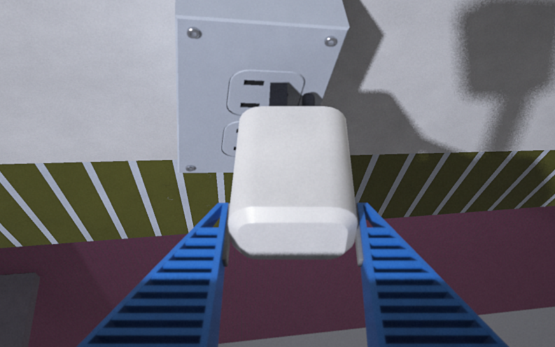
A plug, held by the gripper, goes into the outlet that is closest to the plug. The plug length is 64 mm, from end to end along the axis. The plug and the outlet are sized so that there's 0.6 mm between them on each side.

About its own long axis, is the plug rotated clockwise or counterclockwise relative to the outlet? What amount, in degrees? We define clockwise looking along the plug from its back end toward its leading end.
10.5 degrees counterclockwise
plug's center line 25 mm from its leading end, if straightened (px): (301, 151)
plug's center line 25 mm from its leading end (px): (292, 144)
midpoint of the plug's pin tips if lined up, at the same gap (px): (265, 99)

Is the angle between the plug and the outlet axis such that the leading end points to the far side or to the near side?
far side

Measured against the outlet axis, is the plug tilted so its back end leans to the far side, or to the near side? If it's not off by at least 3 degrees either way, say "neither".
near side
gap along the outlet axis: 0.0022 m

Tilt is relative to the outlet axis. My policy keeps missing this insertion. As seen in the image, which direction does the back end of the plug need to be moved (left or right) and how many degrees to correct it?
Right, 6.4 degrees

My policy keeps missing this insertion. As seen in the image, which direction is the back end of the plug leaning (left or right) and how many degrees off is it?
Left, 6.4 degrees
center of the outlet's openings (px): (265, 94)
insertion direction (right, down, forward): [-0.12, -0.83, 0.54]
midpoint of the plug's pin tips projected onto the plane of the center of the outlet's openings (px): (292, 92)
